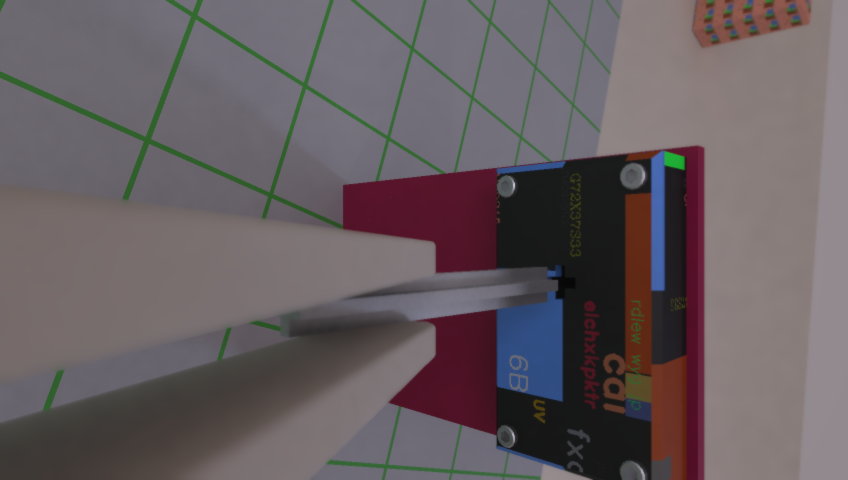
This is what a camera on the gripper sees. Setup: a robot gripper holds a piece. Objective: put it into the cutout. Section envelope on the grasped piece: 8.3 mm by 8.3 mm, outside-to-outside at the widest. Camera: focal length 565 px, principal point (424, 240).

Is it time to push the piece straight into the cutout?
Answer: Yes. It's lined up and straight, so slide it straight in.

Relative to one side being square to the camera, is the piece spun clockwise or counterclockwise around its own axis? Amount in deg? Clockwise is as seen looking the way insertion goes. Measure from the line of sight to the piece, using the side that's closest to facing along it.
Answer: 7.9 degrees clockwise

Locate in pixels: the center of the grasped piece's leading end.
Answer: (542, 284)

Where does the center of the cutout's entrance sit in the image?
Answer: (560, 282)

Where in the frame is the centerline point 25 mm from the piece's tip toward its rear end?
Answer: (475, 290)

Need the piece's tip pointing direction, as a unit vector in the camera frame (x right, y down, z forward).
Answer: [0.71, 0.00, 0.71]

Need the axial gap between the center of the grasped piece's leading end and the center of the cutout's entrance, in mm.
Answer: 7.9

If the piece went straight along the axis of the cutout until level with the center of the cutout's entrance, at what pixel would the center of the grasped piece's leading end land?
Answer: (560, 282)

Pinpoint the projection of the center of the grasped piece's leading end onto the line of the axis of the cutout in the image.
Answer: (542, 284)
